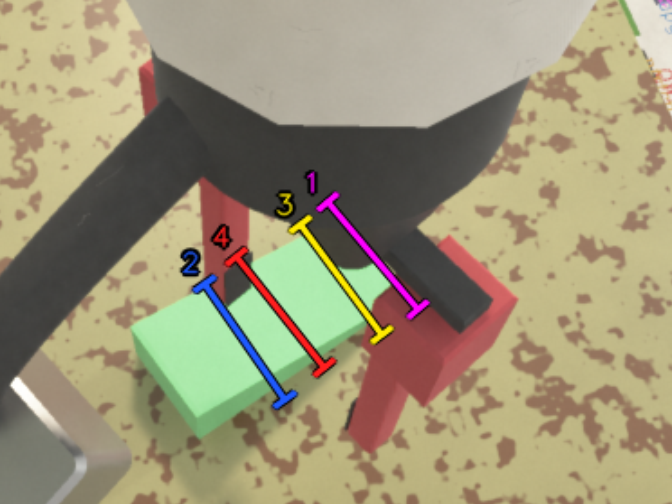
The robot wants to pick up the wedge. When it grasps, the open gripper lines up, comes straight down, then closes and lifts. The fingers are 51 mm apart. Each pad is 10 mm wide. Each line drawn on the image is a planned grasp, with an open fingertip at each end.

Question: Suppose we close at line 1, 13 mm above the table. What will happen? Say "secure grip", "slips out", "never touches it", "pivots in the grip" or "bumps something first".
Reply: never touches it
